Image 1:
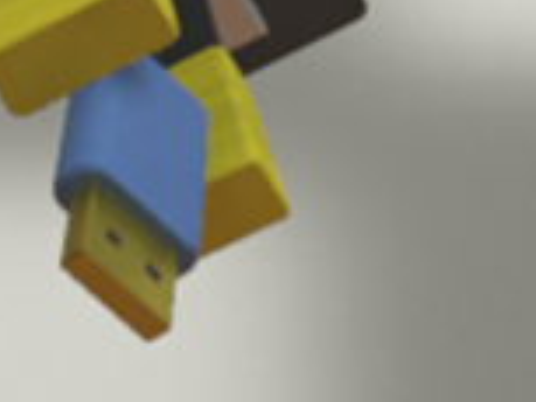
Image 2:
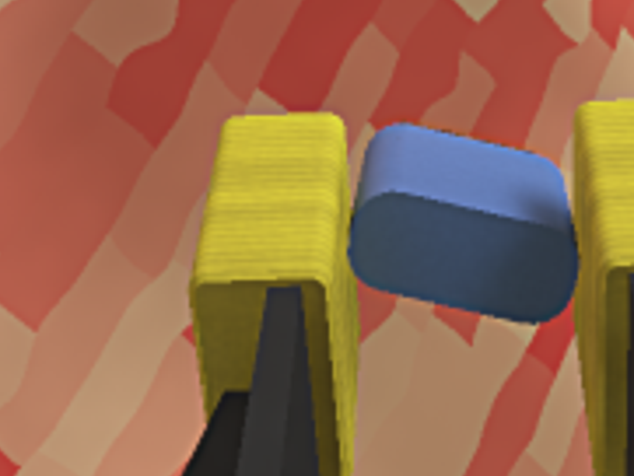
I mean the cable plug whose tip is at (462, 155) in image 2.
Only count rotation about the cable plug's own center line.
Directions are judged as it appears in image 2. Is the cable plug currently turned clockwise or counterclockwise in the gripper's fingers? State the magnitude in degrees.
clockwise, 16°

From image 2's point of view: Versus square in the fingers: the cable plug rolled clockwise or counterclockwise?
clockwise

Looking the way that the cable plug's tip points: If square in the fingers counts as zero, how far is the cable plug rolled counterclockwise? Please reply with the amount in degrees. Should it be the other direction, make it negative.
-16

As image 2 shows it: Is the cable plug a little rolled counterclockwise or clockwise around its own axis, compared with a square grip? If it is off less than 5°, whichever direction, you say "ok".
clockwise
